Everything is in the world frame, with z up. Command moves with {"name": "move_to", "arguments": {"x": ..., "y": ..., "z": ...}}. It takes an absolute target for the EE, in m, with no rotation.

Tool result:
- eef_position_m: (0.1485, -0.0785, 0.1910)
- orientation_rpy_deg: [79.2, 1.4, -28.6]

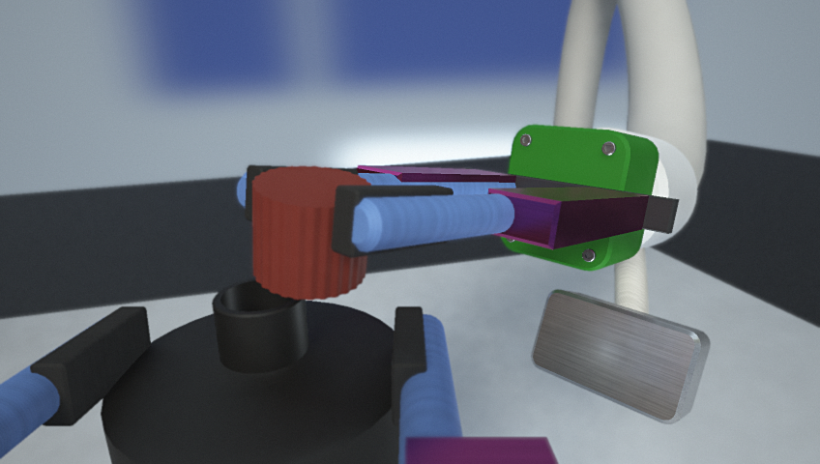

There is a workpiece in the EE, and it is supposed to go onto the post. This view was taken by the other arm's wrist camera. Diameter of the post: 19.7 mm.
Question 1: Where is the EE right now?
(0.1485, -0.0785, 0.1910)
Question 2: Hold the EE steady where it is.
{"name": "move_to", "arguments": {"x": 0.1485, "y": -0.0785, "z": 0.1910}}
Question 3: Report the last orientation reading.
[79.2, 1.4, -28.6]
